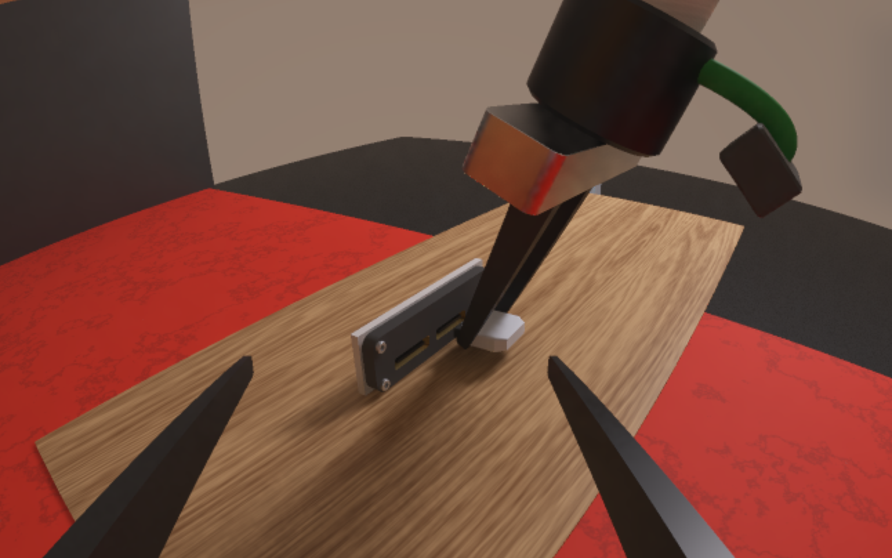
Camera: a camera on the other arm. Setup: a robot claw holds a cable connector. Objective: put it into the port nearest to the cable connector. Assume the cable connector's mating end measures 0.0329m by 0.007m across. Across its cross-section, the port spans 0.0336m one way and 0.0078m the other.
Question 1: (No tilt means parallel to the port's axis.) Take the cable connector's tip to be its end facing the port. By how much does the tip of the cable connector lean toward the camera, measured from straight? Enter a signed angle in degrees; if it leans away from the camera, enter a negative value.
3°
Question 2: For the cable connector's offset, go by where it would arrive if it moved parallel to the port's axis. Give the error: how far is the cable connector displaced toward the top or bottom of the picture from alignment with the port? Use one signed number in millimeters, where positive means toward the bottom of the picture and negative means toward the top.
-4 mm
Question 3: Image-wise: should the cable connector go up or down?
Down
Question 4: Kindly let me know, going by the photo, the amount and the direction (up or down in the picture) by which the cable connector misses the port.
Up, 4 mm
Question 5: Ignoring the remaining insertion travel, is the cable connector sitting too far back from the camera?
Yes.
